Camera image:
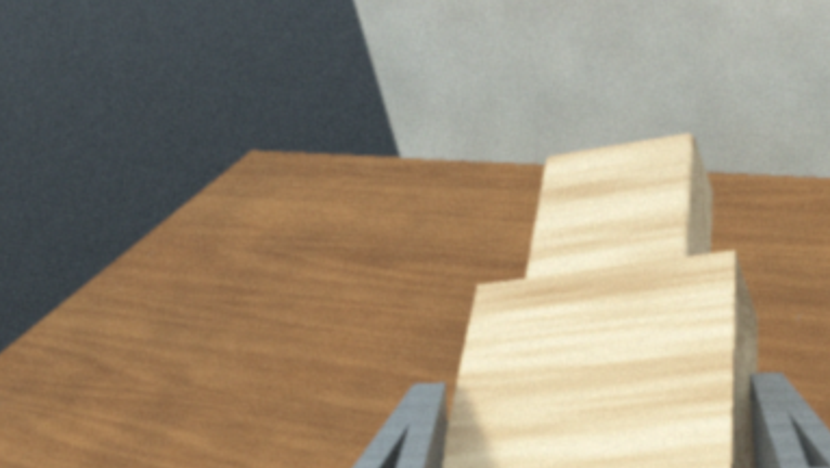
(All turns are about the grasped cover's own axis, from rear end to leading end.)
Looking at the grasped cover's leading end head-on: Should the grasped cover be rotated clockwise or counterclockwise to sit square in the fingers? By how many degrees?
16 degrees counterclockwise

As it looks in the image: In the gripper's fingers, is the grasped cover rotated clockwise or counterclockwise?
Counterclockwise

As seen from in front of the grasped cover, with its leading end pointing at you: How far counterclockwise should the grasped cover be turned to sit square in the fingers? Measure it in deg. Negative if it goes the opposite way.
16

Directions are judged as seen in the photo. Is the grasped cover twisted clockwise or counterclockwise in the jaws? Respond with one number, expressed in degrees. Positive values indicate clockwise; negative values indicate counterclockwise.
-16
